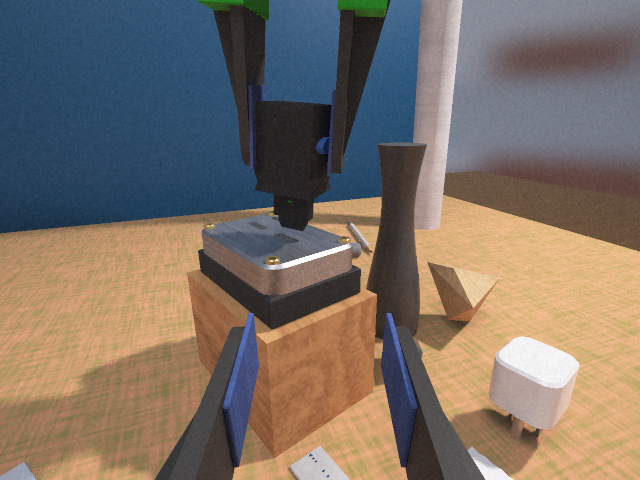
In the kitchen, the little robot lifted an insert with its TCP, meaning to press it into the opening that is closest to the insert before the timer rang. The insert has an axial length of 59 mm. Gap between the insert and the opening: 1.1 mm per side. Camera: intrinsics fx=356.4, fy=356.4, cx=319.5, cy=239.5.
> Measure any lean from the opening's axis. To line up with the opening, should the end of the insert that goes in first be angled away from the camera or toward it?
toward

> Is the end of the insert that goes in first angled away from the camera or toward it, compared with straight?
away

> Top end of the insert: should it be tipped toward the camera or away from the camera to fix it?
away

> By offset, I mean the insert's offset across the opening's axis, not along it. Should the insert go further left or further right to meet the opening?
left

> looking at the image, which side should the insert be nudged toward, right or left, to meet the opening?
left

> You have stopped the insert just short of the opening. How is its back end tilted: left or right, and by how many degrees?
Right, 3°

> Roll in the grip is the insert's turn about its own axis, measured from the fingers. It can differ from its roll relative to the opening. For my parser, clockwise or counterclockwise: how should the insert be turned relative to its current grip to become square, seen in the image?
counterclockwise

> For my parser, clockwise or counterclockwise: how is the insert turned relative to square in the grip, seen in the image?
clockwise

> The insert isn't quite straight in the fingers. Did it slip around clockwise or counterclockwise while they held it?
It slipped around clockwise, 17 degrees.

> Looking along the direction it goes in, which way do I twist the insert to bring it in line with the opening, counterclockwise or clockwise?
Twist it 27° clockwise.

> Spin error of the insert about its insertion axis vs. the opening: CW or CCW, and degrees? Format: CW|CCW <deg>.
CCW 27

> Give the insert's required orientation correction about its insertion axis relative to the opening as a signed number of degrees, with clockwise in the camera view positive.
27°
